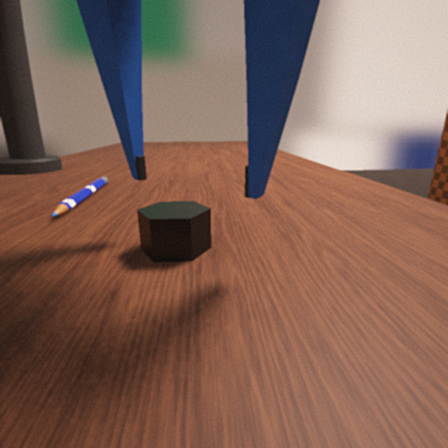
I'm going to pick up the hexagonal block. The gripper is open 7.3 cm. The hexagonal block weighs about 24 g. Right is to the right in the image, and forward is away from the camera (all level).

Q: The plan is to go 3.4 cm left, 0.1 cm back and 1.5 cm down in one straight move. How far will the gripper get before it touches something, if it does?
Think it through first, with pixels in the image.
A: Path of the gripper's tip: (188, 187) to (126, 214)
Height above the table: 3.7 cm to 2.3 cm
Nothing is in the way.
Answer: All the way
